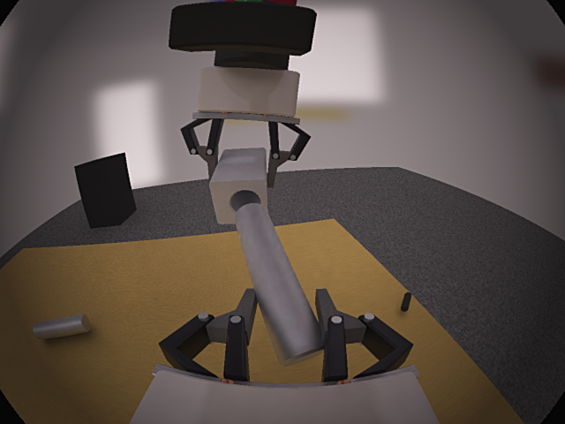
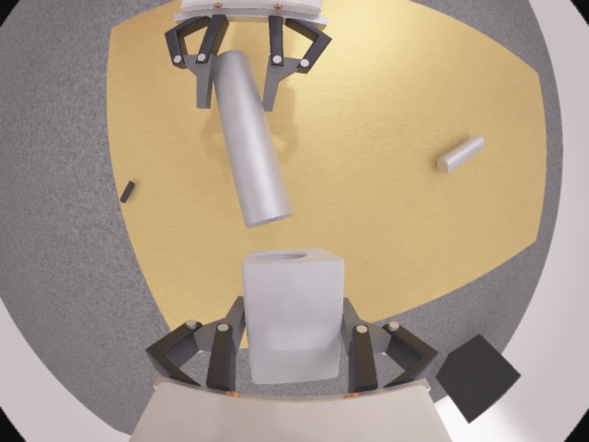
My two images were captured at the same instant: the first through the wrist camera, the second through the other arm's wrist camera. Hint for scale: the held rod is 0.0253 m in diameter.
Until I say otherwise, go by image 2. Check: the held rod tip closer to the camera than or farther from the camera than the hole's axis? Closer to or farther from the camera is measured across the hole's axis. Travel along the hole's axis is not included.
closer
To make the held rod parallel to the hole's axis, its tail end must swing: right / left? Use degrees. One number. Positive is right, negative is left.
15
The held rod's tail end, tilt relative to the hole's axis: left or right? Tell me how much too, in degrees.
left, 15°
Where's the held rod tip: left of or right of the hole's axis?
left
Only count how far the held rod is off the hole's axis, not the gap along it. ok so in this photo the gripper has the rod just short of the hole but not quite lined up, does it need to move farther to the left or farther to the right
farther to the right
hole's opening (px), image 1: (245, 203)
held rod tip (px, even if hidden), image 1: (250, 215)
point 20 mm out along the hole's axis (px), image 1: (244, 219)
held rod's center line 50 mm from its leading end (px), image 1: (269, 268)
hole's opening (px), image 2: (280, 254)
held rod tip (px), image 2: (270, 222)
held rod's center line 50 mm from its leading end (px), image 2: (246, 133)
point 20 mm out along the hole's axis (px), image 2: (279, 216)
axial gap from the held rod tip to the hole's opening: 1.70 cm
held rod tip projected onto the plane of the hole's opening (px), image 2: (270, 255)
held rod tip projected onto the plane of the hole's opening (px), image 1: (251, 201)
